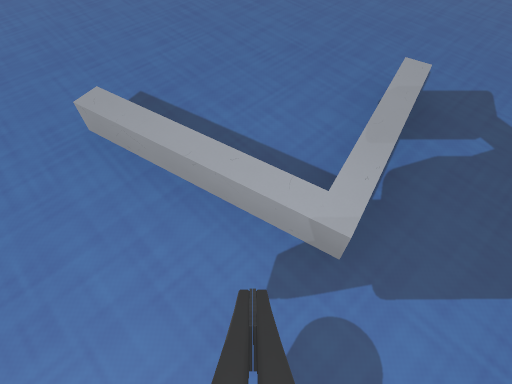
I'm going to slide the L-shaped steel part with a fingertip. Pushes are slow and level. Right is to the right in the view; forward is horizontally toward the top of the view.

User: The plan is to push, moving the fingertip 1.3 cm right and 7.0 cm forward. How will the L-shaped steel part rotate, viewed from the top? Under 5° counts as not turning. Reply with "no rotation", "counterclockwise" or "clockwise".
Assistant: no rotation

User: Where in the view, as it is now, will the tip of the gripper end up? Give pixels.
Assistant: (279, 159)

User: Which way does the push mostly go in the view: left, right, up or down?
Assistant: up

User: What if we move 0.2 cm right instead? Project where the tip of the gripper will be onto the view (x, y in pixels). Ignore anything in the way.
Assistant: (258, 306)
